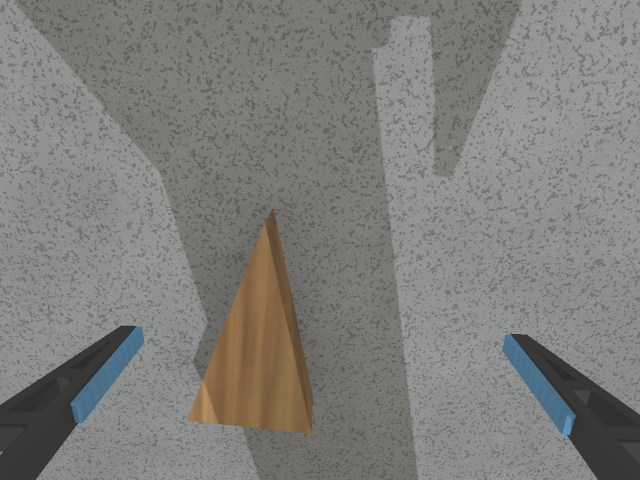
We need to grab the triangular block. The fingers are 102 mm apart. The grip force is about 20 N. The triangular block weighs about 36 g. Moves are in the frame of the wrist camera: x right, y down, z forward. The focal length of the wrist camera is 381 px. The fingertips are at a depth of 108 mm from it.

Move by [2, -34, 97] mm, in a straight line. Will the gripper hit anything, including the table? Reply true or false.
true

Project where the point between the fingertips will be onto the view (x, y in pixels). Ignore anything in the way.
[324, 228]

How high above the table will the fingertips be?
-41 mm
